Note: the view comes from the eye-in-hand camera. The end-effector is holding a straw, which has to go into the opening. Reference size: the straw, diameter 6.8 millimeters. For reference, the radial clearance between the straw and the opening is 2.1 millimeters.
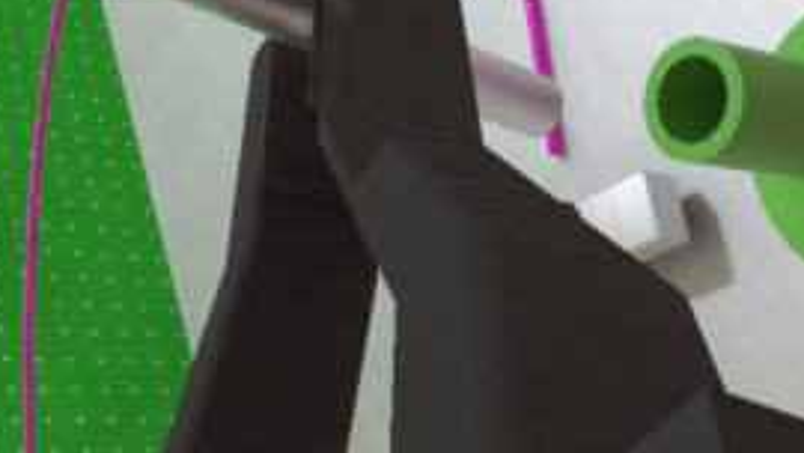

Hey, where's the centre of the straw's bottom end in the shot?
[539, 107]
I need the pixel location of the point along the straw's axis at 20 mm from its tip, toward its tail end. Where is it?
[410, 54]
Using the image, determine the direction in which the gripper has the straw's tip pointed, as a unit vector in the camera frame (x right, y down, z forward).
[0.73, 0.32, 0.60]
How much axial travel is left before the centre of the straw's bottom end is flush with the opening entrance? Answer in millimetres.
26.6 mm
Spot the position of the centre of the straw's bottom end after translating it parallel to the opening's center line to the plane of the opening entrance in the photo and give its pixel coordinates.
[702, 134]
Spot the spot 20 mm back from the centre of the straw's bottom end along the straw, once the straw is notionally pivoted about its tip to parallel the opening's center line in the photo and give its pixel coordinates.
[393, 82]
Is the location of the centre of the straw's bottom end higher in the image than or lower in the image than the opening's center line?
lower
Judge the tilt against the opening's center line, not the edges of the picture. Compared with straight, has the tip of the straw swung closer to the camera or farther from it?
farther
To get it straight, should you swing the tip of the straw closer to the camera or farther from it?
closer
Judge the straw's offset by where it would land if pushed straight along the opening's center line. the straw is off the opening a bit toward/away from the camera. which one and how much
toward, 2.5 mm
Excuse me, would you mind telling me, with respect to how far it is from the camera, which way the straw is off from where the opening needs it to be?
Too near the camera
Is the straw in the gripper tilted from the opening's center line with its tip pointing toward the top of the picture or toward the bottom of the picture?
down
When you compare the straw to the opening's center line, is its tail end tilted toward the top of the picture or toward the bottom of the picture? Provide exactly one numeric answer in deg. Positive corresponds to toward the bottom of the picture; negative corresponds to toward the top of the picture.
-9
